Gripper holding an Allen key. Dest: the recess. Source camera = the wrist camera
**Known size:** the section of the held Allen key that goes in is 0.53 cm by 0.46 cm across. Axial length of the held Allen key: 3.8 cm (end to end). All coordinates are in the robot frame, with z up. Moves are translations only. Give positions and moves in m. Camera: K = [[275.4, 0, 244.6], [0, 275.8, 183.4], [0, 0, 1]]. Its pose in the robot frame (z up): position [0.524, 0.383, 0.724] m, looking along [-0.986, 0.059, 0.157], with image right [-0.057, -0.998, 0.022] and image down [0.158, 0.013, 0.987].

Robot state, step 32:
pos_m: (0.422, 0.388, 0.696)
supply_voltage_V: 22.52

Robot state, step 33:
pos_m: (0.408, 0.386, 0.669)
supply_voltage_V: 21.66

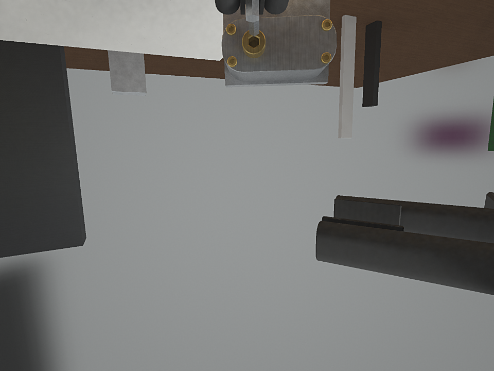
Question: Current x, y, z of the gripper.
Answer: (0.408, 0.386, 0.669)
